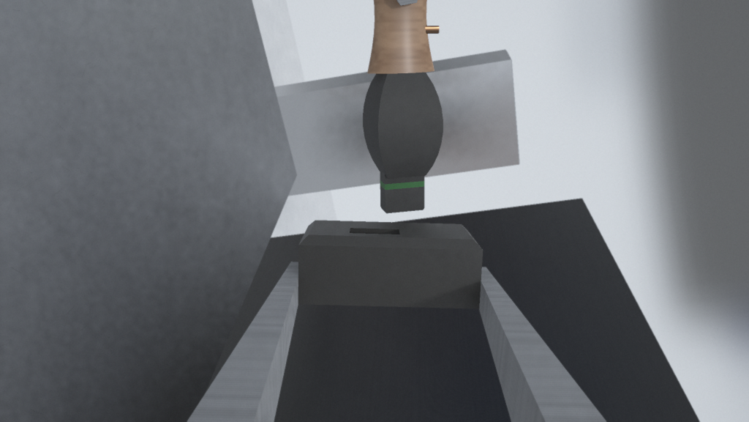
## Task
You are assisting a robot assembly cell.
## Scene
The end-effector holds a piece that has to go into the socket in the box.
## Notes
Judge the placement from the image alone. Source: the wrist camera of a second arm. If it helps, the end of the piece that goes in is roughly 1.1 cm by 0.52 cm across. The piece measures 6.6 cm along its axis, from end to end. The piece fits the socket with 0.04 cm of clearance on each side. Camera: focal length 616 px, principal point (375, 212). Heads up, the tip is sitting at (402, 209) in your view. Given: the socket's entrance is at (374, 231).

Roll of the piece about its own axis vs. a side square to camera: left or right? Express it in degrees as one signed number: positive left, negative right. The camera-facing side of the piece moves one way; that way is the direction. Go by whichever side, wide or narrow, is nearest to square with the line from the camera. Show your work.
Across its tip, its midline runs from (383, 211) to (420, 207)
Square to the camera, that would run from (383, 209) to (421, 209)
So it's rolled about 17° right
So: -17
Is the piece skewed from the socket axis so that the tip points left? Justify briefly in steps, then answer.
Tip at (402, 209)
50 mm back along its center line: (400, 18)
If it were straight, that would be at (409, 20)
The difference has a component of 9.5 px left
At about 3.9 px/mm, that's 9.5 / 3.9 = 2.4 mm
Its rear end leans asin(2.4 / 50) = 3° that way, so its tip points right
So: No
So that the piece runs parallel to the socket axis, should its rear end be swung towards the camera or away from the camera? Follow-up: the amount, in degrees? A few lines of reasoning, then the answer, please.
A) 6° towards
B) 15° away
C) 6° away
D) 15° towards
If it were straight, the piece would be seen about 80° from end-on
It's seen about 74° from end-on
Its rear end leans 80 - 74 = 6° towards the camera, so its tip points away from the camera
So: C
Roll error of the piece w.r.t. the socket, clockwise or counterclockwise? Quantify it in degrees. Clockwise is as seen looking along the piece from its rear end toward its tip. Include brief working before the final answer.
Across its tip, its midline runs from (383, 211) to (420, 207)
Matched to the socket, that would run from (383, 209) to (421, 208)
So it's rolled about 14° counterclockwise
So: 14° counterclockwise
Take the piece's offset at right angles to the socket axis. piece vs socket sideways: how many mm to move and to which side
6.9 mm, left
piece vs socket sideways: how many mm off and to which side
6.9 mm, right
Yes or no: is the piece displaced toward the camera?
No
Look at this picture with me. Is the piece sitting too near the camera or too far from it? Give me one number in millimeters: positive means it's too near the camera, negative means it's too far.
-22.5 mm
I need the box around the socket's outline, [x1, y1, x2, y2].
[349, 227, 400, 234]
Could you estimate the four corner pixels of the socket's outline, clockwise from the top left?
(350, 227), (398, 229), (400, 234), (349, 233)
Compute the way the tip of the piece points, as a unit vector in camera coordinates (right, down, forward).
[0.02, 0.96, 0.29]
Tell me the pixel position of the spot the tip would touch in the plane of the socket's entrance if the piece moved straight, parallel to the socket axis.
(402, 215)
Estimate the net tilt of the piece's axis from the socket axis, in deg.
7
